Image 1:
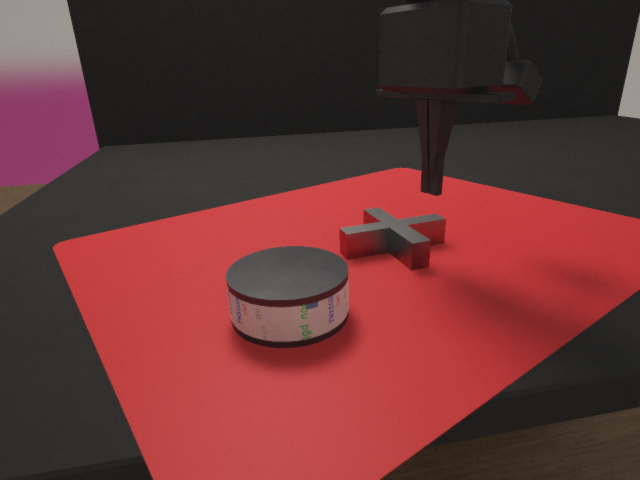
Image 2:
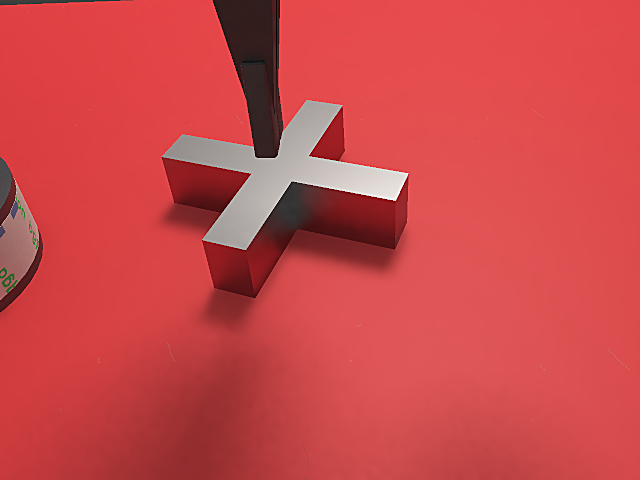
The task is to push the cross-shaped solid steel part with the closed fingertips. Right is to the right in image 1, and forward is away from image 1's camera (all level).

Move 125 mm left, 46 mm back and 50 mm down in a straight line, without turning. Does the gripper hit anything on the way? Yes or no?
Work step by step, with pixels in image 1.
Path of the gripper's tip: (430, 193) to (283, 274)
Height above the table: 62 mm to 11 mm
After 117 mm, a finger hits the can at (311, 247).
Answer: Yes
